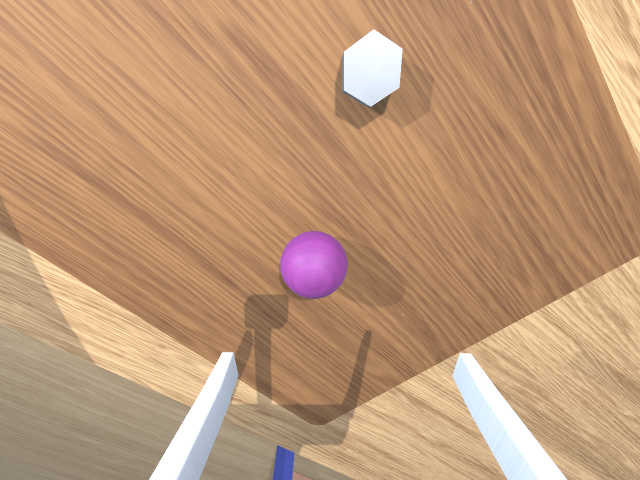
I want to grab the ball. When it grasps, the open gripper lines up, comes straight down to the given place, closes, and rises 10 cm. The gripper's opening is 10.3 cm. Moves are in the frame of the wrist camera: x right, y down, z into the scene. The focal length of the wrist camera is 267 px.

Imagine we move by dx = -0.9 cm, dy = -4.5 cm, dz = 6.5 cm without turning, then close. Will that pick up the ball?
Yes
